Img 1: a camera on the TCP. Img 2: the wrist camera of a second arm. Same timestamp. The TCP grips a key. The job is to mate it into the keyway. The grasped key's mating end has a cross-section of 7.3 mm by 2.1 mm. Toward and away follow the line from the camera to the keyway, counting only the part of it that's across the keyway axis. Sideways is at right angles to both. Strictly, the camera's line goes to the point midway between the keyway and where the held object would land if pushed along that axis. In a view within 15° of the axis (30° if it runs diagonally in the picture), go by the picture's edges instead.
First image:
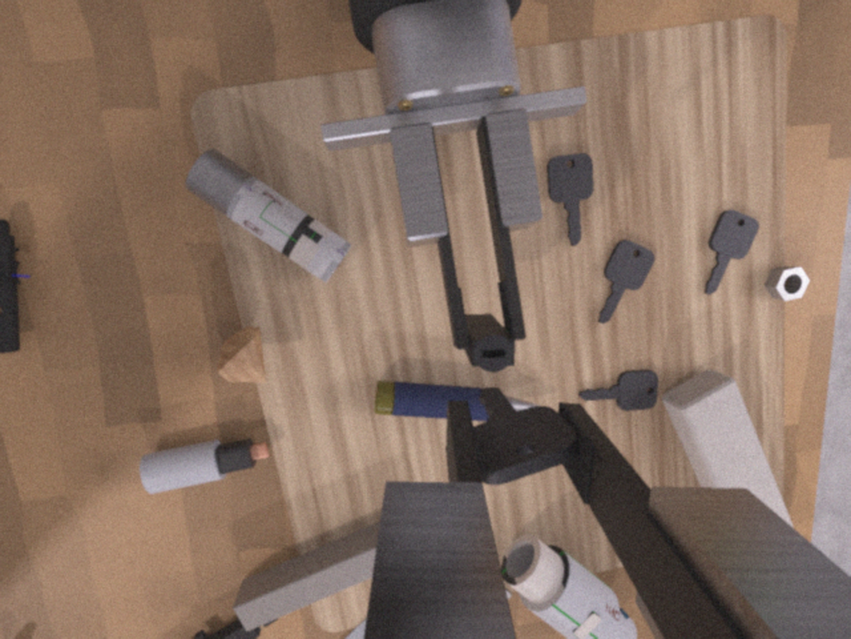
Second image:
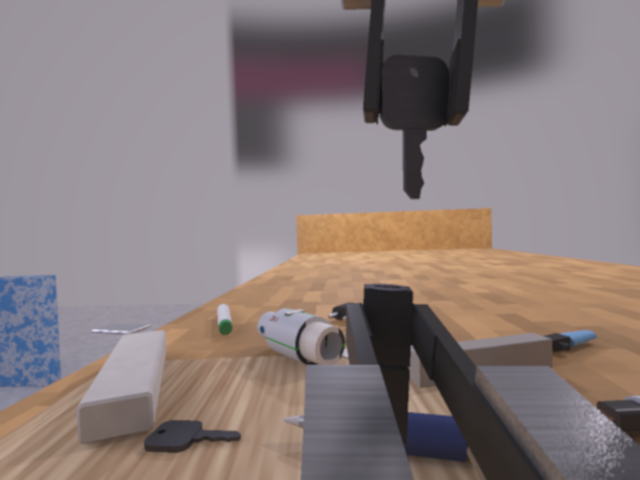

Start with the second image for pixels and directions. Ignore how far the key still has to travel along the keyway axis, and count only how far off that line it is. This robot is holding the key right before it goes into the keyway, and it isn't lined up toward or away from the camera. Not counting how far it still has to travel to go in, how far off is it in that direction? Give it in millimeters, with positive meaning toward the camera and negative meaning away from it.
-3.8 mm

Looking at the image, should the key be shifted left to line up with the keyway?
Yes

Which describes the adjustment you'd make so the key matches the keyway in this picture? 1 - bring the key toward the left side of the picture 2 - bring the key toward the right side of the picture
1

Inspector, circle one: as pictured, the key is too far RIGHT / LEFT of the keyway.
Right

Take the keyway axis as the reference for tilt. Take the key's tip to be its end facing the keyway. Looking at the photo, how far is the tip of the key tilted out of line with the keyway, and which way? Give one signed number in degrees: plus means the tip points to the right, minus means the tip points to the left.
3°
